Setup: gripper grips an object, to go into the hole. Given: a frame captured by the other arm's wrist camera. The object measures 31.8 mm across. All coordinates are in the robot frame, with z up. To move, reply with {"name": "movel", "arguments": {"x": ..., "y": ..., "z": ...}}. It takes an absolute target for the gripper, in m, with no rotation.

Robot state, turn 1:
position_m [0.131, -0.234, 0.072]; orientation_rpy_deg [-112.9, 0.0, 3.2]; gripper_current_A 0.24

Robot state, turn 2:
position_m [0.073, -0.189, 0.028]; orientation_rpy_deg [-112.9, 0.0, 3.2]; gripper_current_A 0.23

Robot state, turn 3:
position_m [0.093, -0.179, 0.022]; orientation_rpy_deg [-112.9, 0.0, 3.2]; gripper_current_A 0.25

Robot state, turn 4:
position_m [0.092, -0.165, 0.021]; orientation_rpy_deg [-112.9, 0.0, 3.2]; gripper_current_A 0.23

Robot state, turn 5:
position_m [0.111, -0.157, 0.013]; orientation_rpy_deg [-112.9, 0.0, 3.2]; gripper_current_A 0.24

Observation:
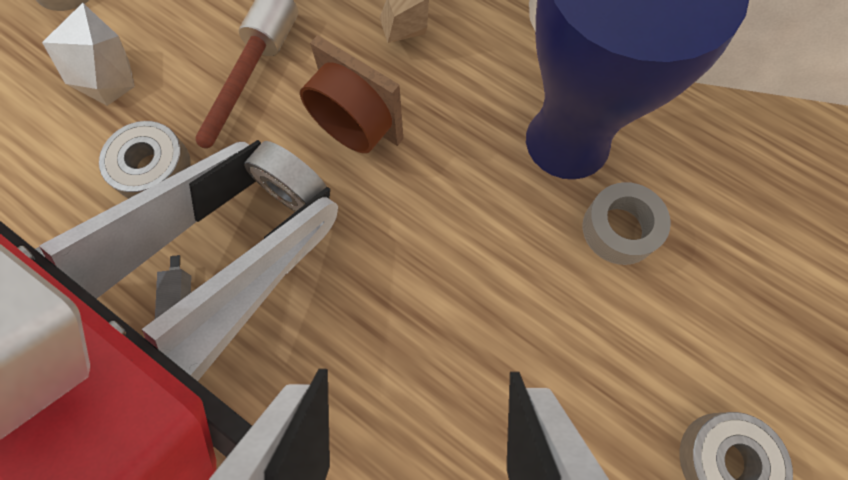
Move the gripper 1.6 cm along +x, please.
{"name": "movel", "arguments": {"x": 0.127, "y": -0.157, "z": 0.013}}
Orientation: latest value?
[-112.9, 0.0, 3.2]
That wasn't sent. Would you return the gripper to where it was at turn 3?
{"name": "movel", "arguments": {"x": 0.093, "y": -0.179, "z": 0.022}}
